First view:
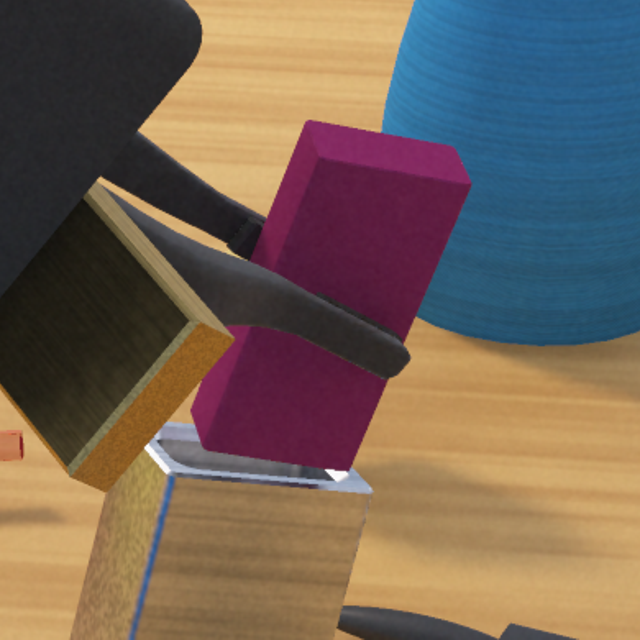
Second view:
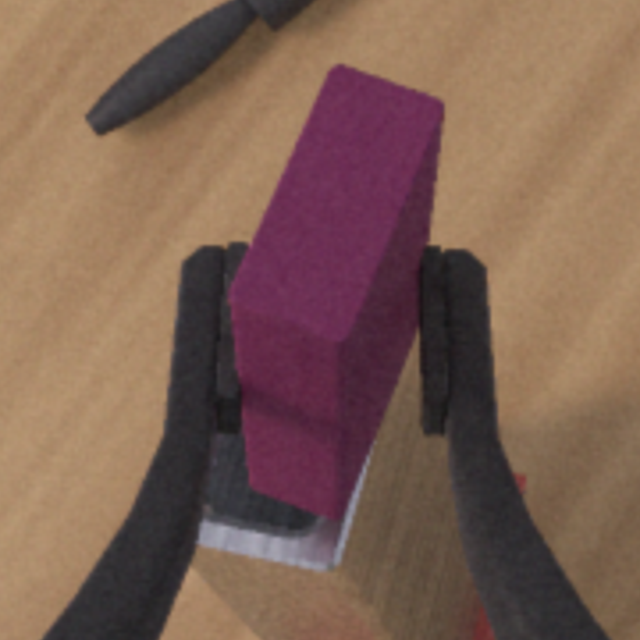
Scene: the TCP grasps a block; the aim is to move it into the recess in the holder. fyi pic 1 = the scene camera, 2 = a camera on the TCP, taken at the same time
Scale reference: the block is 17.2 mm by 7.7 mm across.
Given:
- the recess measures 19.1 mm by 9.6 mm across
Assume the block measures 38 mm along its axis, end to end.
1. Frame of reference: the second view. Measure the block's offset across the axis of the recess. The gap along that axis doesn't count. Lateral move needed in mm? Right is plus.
-4.8 mm

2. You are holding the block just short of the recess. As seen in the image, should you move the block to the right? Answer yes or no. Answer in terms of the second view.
No

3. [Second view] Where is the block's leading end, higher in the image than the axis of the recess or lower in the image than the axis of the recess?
Lower

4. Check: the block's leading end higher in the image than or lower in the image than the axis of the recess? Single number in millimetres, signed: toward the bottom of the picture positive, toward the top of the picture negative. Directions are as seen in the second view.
1.9

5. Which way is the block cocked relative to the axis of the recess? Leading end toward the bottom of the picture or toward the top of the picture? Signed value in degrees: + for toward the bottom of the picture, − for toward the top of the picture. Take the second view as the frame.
-3

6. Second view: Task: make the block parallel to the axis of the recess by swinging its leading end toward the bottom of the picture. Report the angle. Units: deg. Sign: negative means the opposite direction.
3

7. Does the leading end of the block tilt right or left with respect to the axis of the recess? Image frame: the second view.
Left

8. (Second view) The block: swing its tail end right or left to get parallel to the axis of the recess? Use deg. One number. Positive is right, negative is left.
-14

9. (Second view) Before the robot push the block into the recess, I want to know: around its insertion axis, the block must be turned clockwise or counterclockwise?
Counterclockwise

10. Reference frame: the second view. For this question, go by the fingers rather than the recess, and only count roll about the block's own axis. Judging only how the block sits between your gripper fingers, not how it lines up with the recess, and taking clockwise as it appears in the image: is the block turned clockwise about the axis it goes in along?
Yes

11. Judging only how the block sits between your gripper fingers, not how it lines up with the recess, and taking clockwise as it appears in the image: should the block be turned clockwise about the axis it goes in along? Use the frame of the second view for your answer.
No

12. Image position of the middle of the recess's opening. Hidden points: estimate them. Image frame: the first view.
(248, 453)

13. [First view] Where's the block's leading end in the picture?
(269, 441)

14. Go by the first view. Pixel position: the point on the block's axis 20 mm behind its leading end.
(331, 290)

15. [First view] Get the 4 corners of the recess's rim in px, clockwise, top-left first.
(153, 428), (310, 442), (344, 478), (184, 464)

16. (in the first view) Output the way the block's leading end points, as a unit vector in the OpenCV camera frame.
[-0.30, 0.83, 0.48]

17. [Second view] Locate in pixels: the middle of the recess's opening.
(287, 403)

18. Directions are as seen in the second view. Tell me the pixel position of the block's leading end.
(335, 404)

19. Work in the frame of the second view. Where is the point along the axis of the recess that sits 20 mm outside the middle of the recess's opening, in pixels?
(217, 297)

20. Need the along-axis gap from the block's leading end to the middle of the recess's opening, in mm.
3.7

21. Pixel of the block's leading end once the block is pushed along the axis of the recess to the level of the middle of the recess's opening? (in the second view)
(346, 421)

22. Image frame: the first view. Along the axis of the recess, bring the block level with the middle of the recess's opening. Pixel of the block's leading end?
(261, 472)

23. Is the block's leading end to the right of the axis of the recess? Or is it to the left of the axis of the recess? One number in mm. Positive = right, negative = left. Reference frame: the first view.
1.8
